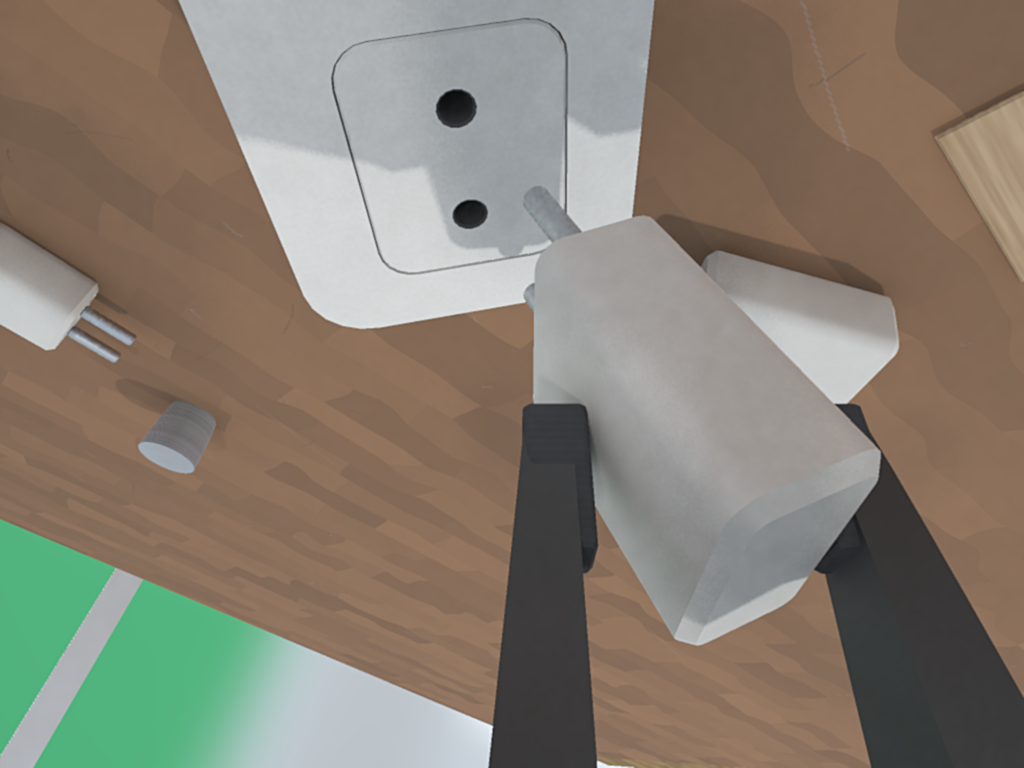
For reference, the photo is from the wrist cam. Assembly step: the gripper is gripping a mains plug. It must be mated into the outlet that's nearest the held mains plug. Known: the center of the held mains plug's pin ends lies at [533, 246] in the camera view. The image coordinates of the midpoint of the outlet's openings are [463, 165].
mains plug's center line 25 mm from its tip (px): [607, 345]
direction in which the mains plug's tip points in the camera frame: [-0.40, -0.69, 0.61]
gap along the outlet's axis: 7.7 mm
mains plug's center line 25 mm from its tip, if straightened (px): [568, 359]
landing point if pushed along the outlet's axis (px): [524, 217]
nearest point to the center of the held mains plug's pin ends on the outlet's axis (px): [470, 194]
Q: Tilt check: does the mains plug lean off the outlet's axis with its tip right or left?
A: left
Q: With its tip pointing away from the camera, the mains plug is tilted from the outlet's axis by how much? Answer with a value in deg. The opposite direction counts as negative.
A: 0.0
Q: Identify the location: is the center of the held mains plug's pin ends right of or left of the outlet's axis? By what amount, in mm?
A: 7.4 mm right
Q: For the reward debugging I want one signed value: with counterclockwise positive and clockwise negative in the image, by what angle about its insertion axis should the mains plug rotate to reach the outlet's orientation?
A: 3.2°
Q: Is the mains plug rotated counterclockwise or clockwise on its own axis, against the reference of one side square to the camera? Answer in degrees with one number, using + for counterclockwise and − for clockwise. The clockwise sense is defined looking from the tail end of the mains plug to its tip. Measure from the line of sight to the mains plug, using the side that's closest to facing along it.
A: -29.0
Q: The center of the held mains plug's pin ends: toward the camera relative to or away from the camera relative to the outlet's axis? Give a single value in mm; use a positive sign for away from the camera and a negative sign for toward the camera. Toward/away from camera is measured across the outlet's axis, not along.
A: +13.3
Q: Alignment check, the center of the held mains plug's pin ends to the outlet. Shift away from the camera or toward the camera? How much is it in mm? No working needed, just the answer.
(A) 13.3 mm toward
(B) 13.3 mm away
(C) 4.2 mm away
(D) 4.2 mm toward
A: A
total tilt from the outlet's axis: 13.5 degrees
